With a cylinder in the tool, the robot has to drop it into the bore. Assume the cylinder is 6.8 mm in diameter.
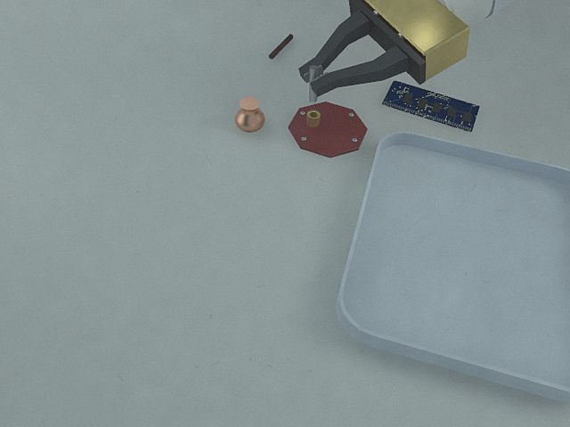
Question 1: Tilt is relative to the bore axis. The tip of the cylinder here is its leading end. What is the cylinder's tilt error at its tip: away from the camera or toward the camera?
The tip is off by 9° toward the camera.

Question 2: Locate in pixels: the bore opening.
(313, 114)

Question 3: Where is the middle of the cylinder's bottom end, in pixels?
(313, 100)

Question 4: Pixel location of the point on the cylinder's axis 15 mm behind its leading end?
(313, 83)

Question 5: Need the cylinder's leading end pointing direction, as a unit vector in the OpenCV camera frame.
[0.01, 0.73, 0.68]

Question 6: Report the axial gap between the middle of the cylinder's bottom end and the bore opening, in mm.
16 mm

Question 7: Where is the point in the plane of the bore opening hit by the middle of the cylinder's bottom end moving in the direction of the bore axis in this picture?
(311, 114)
